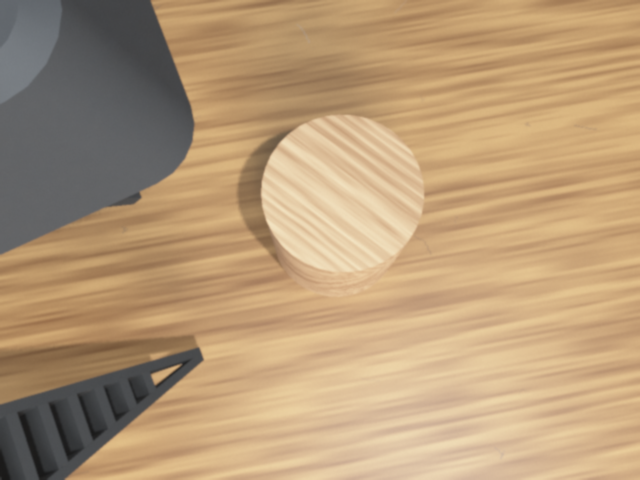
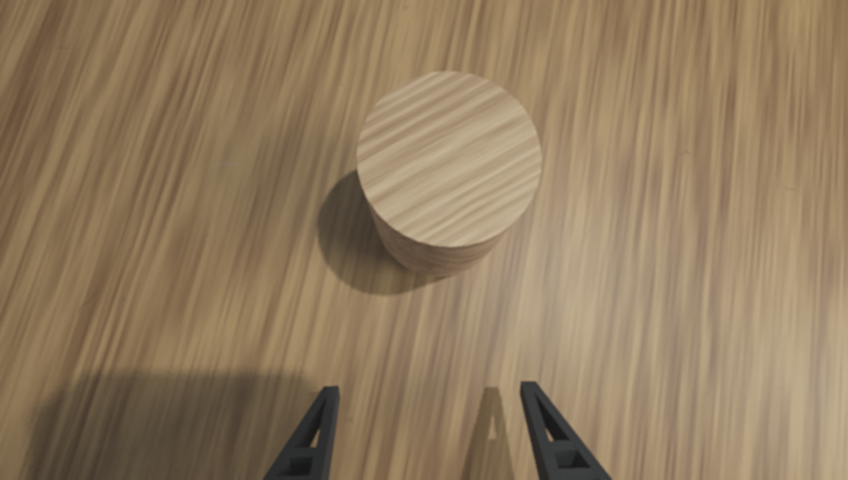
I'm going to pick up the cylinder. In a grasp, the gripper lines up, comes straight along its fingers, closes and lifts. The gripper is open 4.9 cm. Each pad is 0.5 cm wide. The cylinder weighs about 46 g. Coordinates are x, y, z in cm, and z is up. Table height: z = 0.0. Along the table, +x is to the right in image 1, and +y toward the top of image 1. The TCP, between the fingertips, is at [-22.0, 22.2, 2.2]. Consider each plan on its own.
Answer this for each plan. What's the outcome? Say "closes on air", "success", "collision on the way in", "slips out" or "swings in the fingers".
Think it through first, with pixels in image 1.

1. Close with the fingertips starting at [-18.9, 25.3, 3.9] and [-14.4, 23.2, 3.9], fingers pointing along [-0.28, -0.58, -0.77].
Open fingertips: [268, 157] and [425, 230]
Their height above the table: 3.9 cm
Way in: clear.
The fingers overlap it by 2.2 cm from their tips.
Width at the pads: 4.1 cm
Once gripped, the pads press on it about 5° from head-on.
Weight: about 46 g
Center of mass: [339, 215]
The pads can hold that.
Answer: success

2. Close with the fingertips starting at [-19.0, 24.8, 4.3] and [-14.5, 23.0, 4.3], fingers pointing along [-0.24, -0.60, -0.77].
Open fingertips: [262, 170] and [426, 234]
Their height above the table: 4.3 cm
Way in: clear.
The fingers overlap it by 1.7 cm from their tips.
Width at the pads: 4.1 cm
Once gripped, the pads press on it head-on.
Weight: about 46 g
Center of mass: [339, 215]
The pads can hold that.
Answer: success

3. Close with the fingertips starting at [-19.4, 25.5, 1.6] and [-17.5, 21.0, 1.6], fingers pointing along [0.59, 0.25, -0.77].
Open fingertips: [255, 176] and [315, 317]
Their height above the table: 1.6 cm
Way in: clear.
The fingers overlap it by 0.7 cm from their tips.
They meet a corner or a slope.
That's too steep for friction to hold.
Answer: slips out

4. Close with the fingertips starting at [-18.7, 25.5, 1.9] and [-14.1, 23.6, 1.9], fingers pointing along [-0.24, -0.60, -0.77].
Open fingertips: [279, 173] and [424, 230]
Their height above the table: 1.9 cm
Way in: clear.
The fingers overlap it by 2.4 cm from their tips.
Width at the pads: 3.9 cm
Once gripped, the pads press on it about 20° from head-on.
Weight: about 46 g
Center of mass: [339, 215]
The pads can hold that.
Answer: success

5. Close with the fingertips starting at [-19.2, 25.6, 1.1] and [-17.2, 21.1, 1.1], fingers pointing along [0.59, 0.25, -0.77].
Open fingertips: [265, 177] and [323, 315]
Their height above the table: 1.1 cm
Way in: clear.
The fingers overlap it by 1.2 cm from their tips.
They meet a corner or a slope.
That's too steep for friction to hold.
Answer: slips out

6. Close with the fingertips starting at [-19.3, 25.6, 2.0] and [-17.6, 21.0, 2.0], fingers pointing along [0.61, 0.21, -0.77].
Open fingertips: [260, 167] and [311, 315]
Their height above the table: 2.0 cm
Way in: clear.
The fingers overlap it by 0.9 cm from their tips.
They meet a corner or a slope.
That's too steep for friction to hold.
Answer: slips out
